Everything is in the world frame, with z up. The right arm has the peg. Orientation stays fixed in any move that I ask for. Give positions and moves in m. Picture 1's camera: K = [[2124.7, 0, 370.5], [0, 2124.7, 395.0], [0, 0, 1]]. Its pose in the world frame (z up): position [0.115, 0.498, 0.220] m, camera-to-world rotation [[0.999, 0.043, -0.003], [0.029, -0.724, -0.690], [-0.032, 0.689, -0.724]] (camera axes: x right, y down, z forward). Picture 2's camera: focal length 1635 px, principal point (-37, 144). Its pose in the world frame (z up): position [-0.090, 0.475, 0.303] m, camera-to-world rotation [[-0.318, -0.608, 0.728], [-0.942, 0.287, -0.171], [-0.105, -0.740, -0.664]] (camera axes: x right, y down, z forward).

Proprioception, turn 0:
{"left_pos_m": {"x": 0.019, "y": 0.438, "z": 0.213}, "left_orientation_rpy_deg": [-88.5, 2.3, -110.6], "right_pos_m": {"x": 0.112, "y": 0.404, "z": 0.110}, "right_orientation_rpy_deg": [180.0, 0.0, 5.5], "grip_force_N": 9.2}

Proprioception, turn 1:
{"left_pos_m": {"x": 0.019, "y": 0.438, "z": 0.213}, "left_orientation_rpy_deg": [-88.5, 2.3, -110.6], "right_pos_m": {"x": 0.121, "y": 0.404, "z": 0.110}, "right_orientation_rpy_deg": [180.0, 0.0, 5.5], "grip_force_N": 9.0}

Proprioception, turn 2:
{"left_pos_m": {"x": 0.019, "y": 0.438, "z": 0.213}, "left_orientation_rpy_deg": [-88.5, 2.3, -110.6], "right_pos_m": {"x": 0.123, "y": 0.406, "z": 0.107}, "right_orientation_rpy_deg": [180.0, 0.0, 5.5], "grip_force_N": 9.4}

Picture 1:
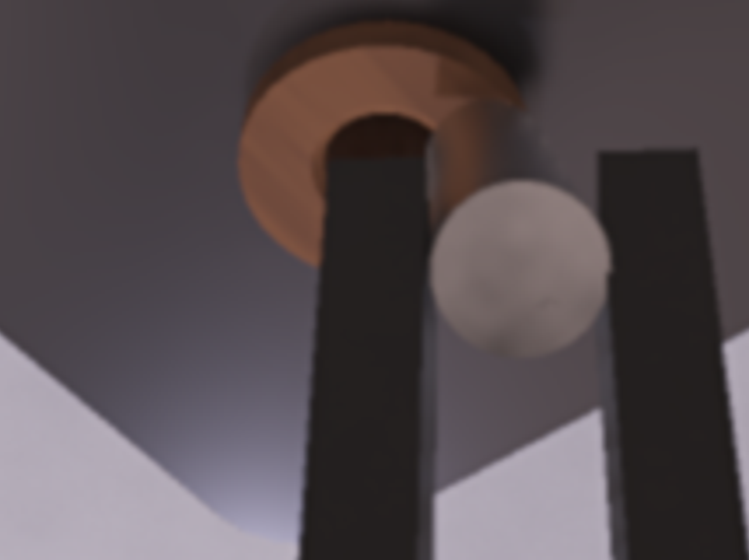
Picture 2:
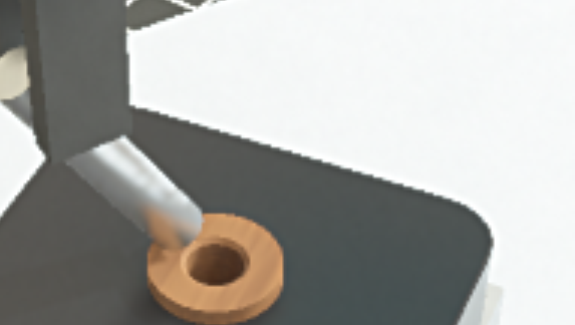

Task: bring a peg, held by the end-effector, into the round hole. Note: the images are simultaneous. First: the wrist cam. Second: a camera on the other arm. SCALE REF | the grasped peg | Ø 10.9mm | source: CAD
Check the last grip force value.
9.4 N

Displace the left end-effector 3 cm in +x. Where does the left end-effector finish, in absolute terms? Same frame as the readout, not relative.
{"x": 0.049, "y": 0.438, "z": 0.213}

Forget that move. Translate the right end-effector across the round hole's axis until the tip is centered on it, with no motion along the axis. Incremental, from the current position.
{"x": -0.009, "y": -0.004, "z": 0.000}
